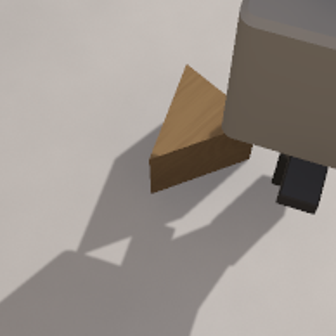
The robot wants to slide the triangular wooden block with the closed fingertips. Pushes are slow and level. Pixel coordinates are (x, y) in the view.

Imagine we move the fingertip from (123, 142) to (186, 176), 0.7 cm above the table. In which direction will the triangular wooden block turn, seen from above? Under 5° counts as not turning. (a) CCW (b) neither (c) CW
a
